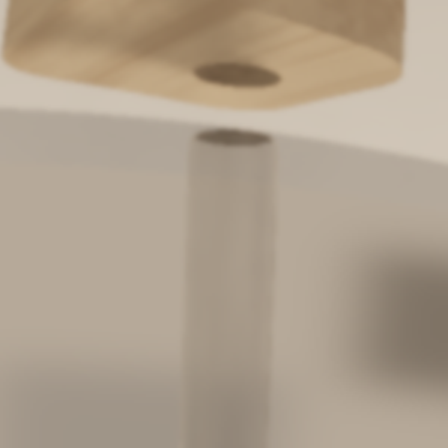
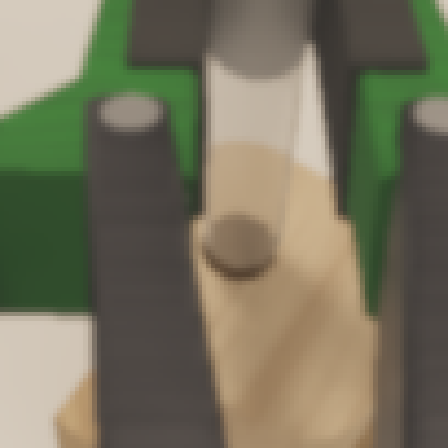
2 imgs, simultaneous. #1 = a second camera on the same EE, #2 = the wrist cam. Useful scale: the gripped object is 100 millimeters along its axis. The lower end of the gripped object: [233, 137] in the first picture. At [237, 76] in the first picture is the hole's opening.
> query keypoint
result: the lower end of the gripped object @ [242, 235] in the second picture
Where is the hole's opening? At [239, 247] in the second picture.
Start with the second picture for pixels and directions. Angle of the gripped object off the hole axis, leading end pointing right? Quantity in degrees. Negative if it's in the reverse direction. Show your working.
Leading end at [242, 235]
50 mm back along its center line: [258, 35]
If it were straight, that would be at [278, 30]
The difference has a component of 18.5 px left
At about 8.55 px/mm, that's 18.5 / 8.55 = 2.2 mm
Its back end leans asin(2.2 / 50) = 3° that way, so its leading end points right
So: 3
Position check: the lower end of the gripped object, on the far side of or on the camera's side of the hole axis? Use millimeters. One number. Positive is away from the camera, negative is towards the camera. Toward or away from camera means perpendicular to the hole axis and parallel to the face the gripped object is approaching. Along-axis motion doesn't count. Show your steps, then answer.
The second picture: leading end at [242, 235], hole at [239, 247]
The first picture: leading end at [233, 137], hole at [237, 76]
Let g be the gap along the axis, d the offset away from the second picture's camera, and s the offset to the right in the second picture
s ≈ 0.3 mm
In the second picture it looks 1.9 mm out along the axis: 0.47 g + 0.88 d = 1.9
In the first picture it looks 8.6 mm out along the axis: 0.96 g + 0.28 d - 0.04 s = 8.6
Solving: g = 9.9 mm, d = -3.1 mm
So: -3.1
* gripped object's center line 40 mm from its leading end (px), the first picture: [224, 428]
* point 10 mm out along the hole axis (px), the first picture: [231, 143]
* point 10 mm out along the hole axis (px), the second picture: [244, 216]
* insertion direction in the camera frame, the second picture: [-0.06, 0.56, 0.83]
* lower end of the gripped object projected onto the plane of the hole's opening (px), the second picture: [237, 264]
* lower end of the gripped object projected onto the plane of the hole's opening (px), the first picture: [239, 70]
